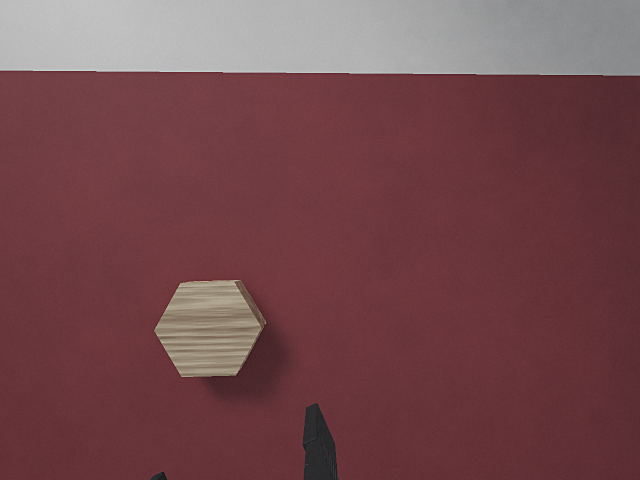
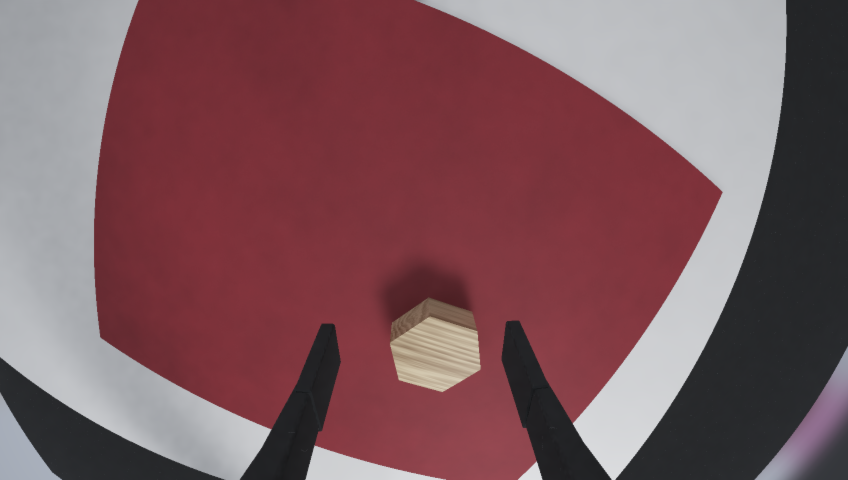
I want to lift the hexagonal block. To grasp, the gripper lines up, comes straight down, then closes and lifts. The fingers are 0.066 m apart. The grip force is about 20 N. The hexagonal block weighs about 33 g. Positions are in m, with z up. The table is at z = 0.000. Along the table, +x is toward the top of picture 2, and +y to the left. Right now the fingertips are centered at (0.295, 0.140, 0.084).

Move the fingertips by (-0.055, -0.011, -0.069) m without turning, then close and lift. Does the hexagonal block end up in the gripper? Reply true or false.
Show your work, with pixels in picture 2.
Open fingertips: (385, 349) and (488, 347)
Their height above the table: 0.015 m
Way in: clear.
The fingers overlap it by 0.008 m from their tips.
Width at the pads: 0.055 m
Once gripped, the pads press on it about 5° from head-on.
Weight: about 33 g
Center of mass: (435, 346), 0.001 m horizontally from the middle of where it's gripped
The pads can hold that.
Answer: true

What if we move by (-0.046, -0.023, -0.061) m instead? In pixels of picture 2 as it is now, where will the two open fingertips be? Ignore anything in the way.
(403, 346) and (510, 342)

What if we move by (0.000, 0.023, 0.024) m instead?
(264, 378) and (450, 384)
